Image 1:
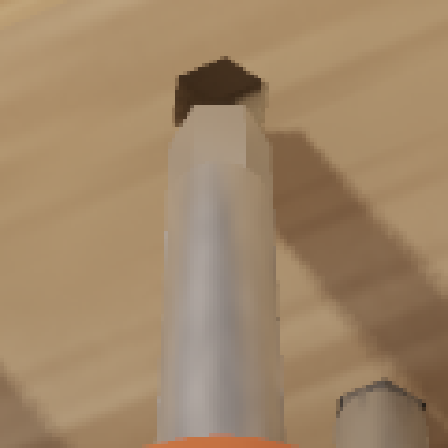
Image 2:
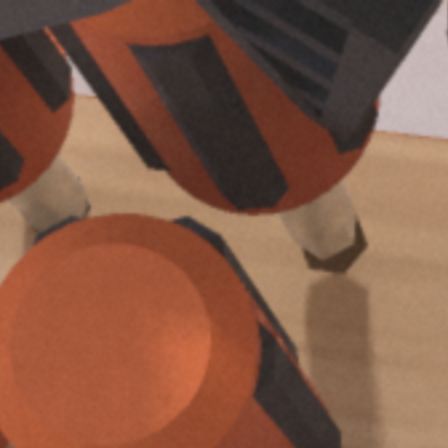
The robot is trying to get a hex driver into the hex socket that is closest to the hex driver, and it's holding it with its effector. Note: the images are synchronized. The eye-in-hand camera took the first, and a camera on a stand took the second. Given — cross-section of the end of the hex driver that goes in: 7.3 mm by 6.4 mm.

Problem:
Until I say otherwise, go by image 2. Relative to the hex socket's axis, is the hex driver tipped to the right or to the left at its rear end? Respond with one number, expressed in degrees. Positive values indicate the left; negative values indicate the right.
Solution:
0
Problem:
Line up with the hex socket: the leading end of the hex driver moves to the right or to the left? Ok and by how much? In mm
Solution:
0.0 mm
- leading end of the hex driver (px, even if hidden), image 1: (219,142)
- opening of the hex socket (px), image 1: (220,104)
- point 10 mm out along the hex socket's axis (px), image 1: (220,167)
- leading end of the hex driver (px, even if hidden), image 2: (325,227)
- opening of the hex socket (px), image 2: (332,240)
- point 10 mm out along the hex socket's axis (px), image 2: (321,220)
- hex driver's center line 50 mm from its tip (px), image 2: (263,103)
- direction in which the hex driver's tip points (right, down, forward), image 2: [0.27, 0.08, 0.96]
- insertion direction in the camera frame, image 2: [0.27, 0.08, 0.96]
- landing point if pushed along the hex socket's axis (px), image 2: (332,240)
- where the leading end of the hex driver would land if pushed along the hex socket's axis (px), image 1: (219,103)
